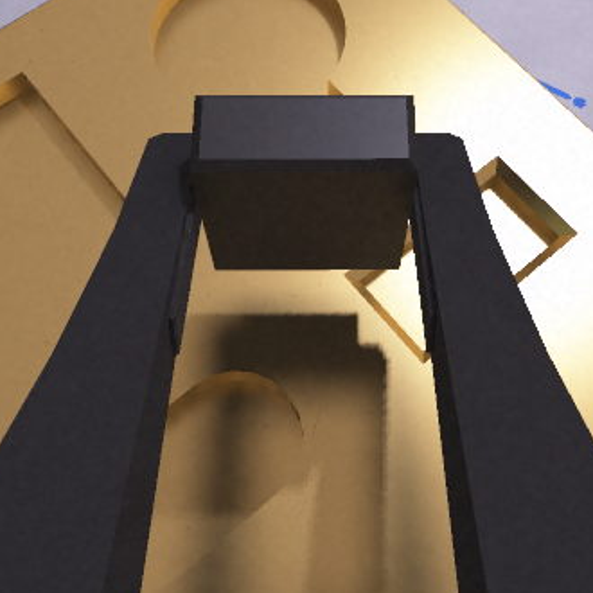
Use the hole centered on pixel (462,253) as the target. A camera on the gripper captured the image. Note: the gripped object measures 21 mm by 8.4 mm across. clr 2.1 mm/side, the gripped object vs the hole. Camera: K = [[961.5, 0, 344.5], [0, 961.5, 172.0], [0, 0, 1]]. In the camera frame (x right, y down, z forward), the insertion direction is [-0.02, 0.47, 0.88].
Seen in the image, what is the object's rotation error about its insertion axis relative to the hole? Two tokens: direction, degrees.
clockwise 39
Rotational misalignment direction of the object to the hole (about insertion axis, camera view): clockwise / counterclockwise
clockwise
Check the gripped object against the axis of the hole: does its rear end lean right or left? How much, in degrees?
0°
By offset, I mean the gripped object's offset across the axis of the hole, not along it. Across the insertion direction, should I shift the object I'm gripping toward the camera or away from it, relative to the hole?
I should shift it away from the camera.
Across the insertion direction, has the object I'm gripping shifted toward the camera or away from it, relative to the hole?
It has shifted toward the camera.
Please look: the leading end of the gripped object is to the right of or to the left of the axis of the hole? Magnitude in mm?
left, 19.2 mm
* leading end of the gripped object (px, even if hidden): [307, 239]
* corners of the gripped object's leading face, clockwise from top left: [226, 214], [389, 213], [391, 265], [223, 266]
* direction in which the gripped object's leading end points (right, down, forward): [-0.02, 0.47, 0.88]
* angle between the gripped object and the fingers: 63°
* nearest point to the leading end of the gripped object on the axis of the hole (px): [478, 205]
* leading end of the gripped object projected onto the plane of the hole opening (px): [309, 285]
